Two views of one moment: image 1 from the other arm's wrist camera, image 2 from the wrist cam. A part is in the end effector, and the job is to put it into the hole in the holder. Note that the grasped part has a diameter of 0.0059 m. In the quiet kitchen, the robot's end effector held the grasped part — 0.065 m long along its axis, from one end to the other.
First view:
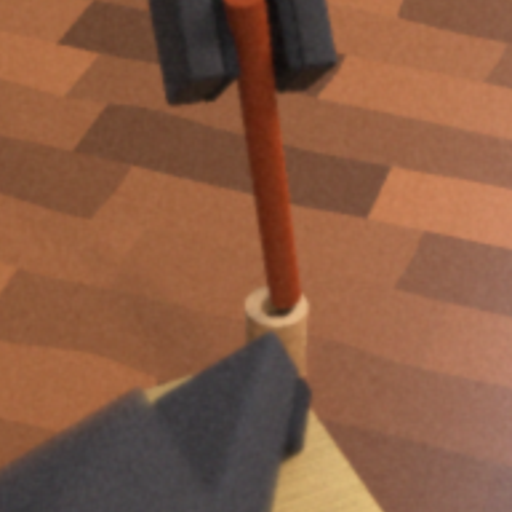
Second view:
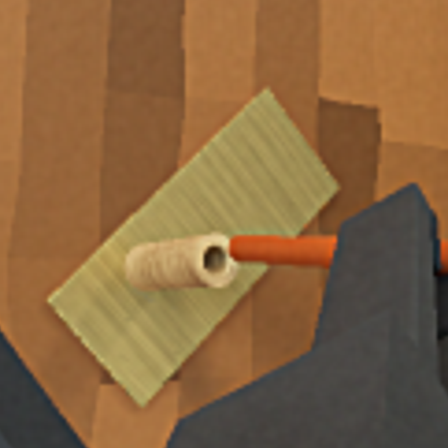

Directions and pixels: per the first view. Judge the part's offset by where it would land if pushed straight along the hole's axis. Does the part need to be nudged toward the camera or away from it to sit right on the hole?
Away from it
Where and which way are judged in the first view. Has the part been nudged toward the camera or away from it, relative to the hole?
Toward it
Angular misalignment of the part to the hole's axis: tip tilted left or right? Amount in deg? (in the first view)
Right, 7 deg
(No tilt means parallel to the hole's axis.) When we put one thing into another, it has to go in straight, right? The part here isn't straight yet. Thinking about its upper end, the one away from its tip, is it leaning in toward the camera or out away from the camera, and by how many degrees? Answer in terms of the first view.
In toward the camera, 5 degrees.
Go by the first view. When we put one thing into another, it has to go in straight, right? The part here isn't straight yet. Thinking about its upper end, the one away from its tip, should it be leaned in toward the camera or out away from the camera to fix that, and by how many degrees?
Out away from the camera, 5 degrees.
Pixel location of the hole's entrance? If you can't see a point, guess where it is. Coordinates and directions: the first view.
[276, 305]
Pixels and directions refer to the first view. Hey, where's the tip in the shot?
[285, 296]
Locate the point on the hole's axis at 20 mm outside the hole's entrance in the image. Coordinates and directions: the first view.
[279, 219]
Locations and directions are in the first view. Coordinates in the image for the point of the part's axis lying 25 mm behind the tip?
[271, 194]
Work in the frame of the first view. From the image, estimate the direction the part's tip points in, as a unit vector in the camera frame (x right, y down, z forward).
[0.08, 0.64, 0.76]
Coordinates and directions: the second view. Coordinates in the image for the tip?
[238, 248]
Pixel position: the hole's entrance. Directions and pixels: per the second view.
[216, 260]
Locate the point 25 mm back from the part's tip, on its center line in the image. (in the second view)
[316, 252]
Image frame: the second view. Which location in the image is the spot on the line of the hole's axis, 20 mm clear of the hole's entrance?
[265, 255]
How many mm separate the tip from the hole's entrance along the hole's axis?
5 mm
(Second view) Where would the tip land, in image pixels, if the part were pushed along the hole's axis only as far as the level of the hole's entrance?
[227, 249]
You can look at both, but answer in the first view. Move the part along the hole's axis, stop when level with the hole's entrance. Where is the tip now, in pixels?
[284, 317]
